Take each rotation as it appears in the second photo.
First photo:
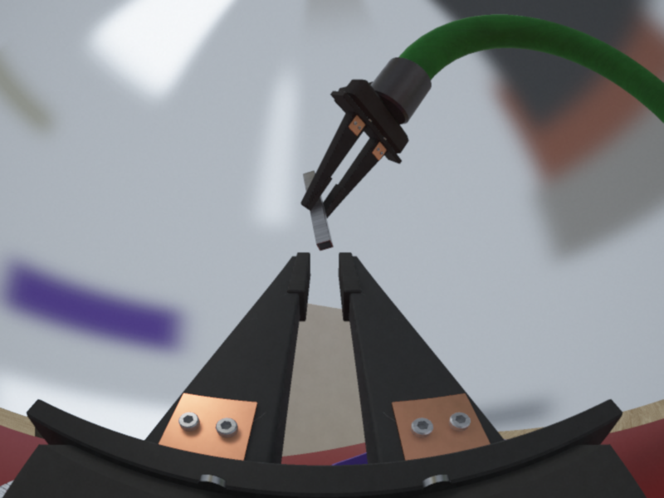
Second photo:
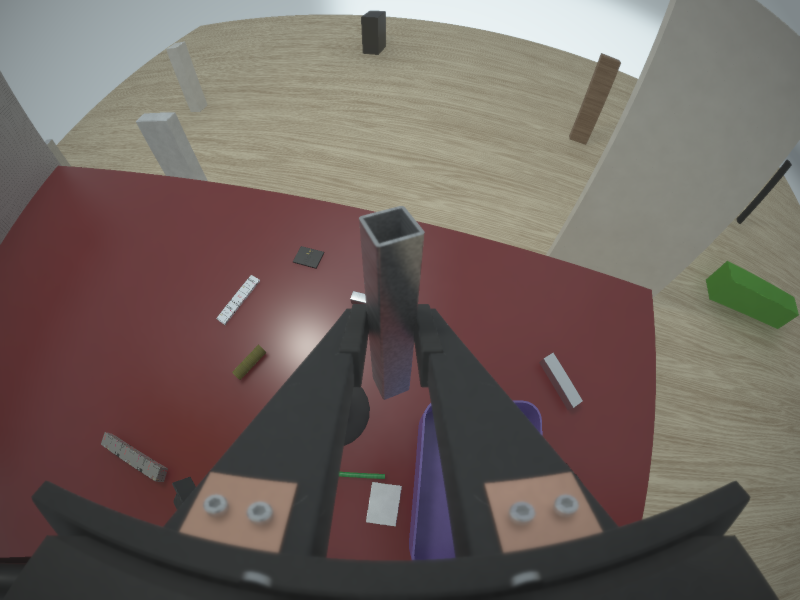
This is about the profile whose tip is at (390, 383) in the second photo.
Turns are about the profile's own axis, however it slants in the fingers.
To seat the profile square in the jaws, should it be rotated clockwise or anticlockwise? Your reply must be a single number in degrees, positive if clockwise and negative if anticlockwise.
+23.7
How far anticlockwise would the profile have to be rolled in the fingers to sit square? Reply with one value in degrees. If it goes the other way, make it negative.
-23.7
